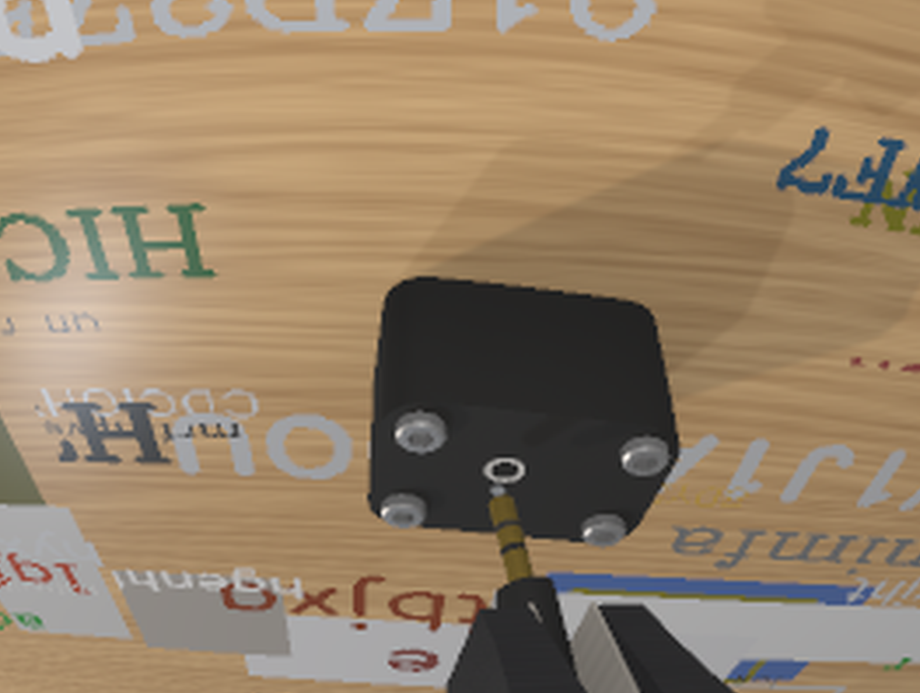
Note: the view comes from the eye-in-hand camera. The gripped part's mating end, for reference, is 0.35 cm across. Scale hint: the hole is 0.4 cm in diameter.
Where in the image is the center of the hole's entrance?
x=504, y=470

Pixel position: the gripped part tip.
x=500, y=499

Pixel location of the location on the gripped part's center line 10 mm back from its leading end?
x=517, y=563

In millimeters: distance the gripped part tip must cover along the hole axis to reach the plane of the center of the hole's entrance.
5.6 mm

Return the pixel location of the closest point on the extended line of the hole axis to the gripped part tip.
x=506, y=504

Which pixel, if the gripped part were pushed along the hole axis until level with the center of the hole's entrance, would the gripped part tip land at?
x=498, y=465

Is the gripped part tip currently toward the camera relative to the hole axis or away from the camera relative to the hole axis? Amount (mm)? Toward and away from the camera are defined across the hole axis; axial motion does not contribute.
1.2 mm toward

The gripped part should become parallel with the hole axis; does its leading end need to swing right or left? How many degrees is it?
12 deg right
